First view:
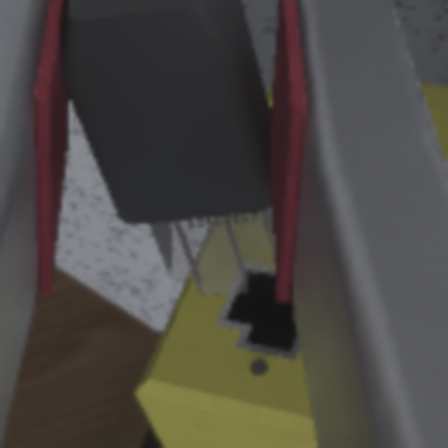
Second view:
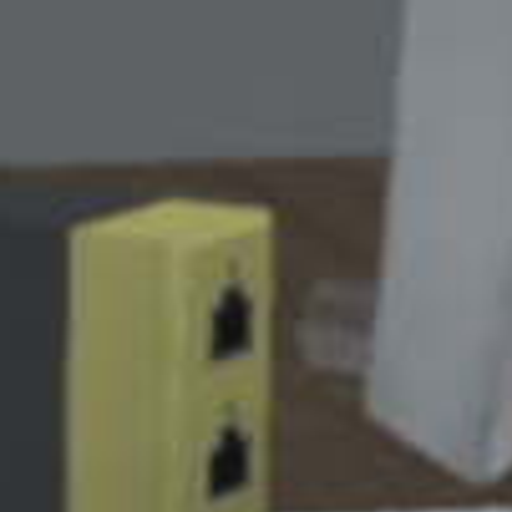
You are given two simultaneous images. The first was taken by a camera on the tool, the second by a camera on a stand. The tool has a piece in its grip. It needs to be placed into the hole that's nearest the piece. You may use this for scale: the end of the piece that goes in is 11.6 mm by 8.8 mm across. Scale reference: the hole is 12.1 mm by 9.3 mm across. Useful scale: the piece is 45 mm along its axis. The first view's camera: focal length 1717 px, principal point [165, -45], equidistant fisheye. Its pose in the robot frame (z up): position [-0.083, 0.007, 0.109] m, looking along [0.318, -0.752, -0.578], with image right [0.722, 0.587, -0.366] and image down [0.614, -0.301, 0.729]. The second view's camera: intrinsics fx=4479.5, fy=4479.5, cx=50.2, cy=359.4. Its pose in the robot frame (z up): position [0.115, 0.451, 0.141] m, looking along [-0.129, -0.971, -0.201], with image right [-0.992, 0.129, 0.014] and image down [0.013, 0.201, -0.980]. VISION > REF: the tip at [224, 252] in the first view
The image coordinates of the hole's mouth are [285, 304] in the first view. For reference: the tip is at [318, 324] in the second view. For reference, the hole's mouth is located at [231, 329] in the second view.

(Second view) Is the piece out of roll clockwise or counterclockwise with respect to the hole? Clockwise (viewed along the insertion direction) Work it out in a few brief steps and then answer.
Across its tip, its midline runs from [314, 296] to [323, 352]
Matched to the hole, that would run from [319, 293] to [317, 356]
So it's rolled about 20° counterclockwise
Final answer: Counterclockwise

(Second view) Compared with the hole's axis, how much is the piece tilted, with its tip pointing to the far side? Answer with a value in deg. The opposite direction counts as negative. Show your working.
Tip at [318, 324]
10 mm back along its center line: [384, 333]
If it were straight, that would be at [385, 332]
The difference has a component of 0.8 px to the near side
At about 3.02 px/mm, that's 0.8 / 3.02 = 0.3 mm
Its tail end leans asin(0.3 / 10) = 2° that way, so its tip points to the far side
Final answer: 2

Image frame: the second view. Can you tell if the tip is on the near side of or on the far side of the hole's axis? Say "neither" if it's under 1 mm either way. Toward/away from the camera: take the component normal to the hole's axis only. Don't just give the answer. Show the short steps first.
The second view: tip at [318, 324], hole at [231, 329]
The first view: tip at [224, 252], hole at [285, 304]
Let g be the gap along the axis, d the offset away from the second view's camera, and s the offset downward in the second view
s ≈ -2.0 mm
In the second view it looks 11.7 mm out along the axis: 0.9 g + 0.44 d = 11.7
In the first view it looks -4.3 mm across the axis (right is positive): -0.67 d + 0.75 s = -4.3
Solving: g = 11.0 mm, d = 4.2 mm
Final answer: Far side
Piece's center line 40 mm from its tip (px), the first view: [144, 13]
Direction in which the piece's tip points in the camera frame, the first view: [0.21, 0.67, 0.71]
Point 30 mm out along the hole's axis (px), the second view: [432, 352]
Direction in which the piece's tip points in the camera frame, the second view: [-0.86, -0.12, 0.49]
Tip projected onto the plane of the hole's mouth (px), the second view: [246, 316]
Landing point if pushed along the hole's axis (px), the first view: [244, 303]

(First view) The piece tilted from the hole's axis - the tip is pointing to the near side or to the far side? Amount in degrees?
Far side, 1°

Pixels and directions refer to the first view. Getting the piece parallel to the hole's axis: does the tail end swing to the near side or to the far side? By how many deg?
Far side, 1°
